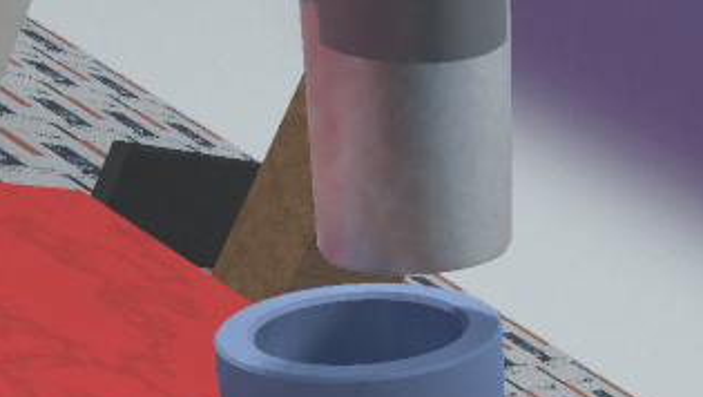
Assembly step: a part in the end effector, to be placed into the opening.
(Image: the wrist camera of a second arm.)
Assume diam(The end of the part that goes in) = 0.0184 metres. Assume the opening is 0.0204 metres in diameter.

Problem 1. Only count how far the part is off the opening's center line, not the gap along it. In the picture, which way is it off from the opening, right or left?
right
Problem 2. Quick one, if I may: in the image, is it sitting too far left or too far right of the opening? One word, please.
right
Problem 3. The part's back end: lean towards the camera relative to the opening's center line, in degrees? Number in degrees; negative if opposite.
0
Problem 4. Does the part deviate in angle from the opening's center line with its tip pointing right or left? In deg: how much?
0°
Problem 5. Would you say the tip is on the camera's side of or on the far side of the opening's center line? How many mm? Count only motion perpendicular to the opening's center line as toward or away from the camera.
camera's side, 0.4 mm
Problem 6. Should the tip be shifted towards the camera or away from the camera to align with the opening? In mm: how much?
away, 0.4 mm
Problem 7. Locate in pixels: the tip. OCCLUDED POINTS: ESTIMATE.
(415, 247)
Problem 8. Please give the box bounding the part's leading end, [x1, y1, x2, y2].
[323, 223, 507, 274]
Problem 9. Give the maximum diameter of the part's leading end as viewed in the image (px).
185 px
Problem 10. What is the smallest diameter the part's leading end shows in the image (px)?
51 px
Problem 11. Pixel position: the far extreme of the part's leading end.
(412, 223)
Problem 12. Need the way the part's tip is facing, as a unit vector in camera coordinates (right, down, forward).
[0.04, 0.89, 0.46]
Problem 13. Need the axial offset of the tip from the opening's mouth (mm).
7.5 mm
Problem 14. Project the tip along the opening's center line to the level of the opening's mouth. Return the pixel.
(418, 324)
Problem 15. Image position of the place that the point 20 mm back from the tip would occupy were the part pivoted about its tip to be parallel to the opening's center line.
(405, 24)
